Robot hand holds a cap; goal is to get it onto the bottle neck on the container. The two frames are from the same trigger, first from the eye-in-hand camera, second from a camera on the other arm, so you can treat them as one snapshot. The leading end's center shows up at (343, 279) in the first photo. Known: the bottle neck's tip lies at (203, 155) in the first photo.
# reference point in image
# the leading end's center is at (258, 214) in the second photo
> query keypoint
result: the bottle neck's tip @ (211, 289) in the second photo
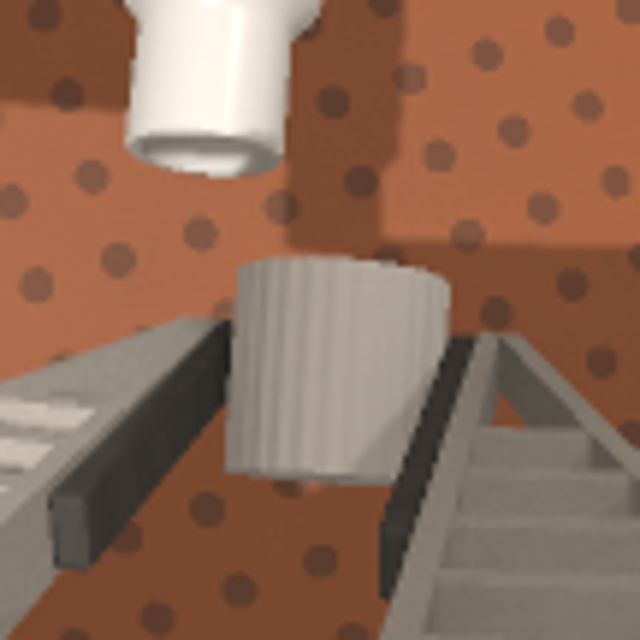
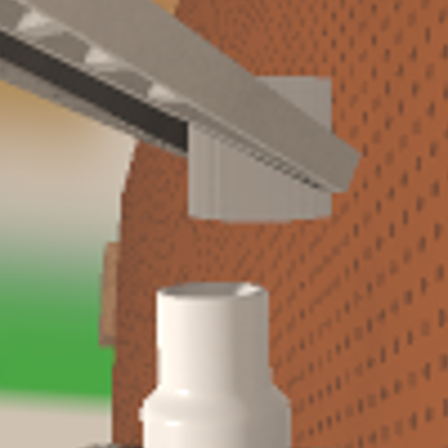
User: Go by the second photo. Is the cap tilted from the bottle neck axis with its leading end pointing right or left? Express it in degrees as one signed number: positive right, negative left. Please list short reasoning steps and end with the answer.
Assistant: Leading end at (258, 214)
10 mm back along its center line: (259, 131)
If it were straight, that would be at (258, 131)
The difference has a component of 1.1 px right
At about 8.27 px/mm, that's 1.1 / 8.27 = 0.1 mm
Its tail end leans asin(0.1 / 10) = 1° that way, so its leading end points left
=> -1
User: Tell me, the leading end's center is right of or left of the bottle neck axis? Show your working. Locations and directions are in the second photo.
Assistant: Leading end at (258, 214), bottle neck at (211, 289)
Gap along the axis ≈ 7.1 mm
Pushed straight on, it lands at (259, 272)
Its miss has a component of 48.3 px right
Scale that way ≈ 8.65 px/mm
Offset = 48.3 / 8.65 = 5.6 mm
=> right
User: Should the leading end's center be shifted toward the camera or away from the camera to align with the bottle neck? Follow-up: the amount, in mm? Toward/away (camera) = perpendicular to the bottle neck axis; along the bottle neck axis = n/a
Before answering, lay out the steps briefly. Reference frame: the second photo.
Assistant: The second photo: leading end at (258, 214), bottle neck at (211, 289)
The first photo: leading end at (343, 279), bottle neck at (203, 155)
Let g be the gap along the axis, d the offset away from the second photo's camera, and s the offset to the right in the second photo
s ≈ 5.6 mm
In the second photo it looks 9.0 mm out along the axis: 0.99 g + 0.15 d = 9.0
In the first photo it looks 12.2 mm across the axis (right is positive): 0.98 d - 0.19 s = 12.2
Solving: g = 7.0 mm, d = 13.5 mm
=> toward, 13.5 mm
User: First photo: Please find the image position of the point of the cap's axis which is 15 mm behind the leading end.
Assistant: (333, 461)
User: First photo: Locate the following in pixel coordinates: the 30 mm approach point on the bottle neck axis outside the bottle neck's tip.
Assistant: (178, 551)
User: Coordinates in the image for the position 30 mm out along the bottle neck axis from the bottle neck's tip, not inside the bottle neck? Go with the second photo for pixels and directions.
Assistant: (208, 12)
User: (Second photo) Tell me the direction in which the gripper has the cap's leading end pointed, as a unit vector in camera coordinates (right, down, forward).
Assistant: [-0.01, 1.00, 0.06]
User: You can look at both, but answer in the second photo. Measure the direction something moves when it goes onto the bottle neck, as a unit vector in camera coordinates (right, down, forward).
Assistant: [0.01, 1.00, 0.05]
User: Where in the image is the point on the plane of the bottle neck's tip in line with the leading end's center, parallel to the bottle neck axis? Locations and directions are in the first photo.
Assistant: (347, 196)
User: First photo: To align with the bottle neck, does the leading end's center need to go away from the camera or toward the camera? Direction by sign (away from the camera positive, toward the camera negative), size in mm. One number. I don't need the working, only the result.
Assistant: -8.7
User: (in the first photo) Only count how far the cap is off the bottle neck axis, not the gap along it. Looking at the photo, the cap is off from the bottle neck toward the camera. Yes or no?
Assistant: No
